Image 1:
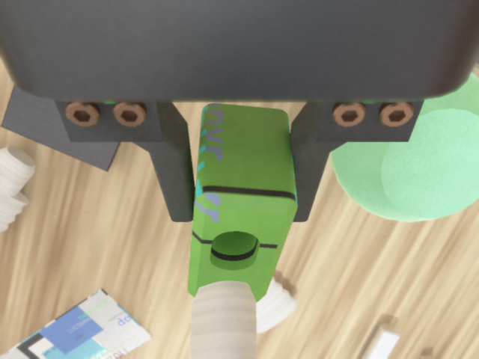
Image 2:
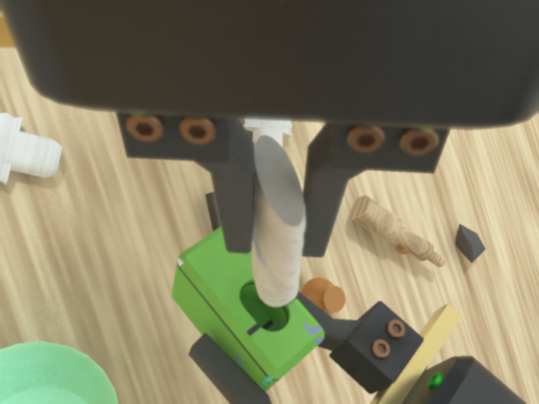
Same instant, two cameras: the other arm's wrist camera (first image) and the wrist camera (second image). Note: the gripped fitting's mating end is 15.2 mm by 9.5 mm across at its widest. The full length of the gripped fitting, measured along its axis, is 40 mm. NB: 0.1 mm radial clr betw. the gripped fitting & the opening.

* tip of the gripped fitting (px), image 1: [223, 287]
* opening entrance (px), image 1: [234, 251]
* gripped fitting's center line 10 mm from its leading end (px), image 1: [222, 339]
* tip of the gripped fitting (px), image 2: [273, 285]
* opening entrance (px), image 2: [264, 304]
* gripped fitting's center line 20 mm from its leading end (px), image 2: [275, 238]
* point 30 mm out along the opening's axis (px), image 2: [295, 258]
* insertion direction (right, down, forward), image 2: [-0.22, 0.49, 0.84]
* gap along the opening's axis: 8 mm
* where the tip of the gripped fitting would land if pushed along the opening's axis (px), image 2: [267, 296]
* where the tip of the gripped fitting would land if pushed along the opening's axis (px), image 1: [223, 254]
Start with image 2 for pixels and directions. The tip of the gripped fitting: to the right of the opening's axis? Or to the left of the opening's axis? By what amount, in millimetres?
right, 1 mm
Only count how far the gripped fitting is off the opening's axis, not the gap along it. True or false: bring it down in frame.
True
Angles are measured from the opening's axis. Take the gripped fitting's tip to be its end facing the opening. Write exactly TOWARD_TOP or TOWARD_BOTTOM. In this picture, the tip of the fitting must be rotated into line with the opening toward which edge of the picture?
TOWARD_TOP
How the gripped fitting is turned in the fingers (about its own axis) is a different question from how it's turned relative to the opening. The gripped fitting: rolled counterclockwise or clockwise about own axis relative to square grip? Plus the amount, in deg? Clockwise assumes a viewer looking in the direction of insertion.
counterclockwise, 17°
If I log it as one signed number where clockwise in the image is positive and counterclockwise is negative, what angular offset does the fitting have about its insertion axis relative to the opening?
29°
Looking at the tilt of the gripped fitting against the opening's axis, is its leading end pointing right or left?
right
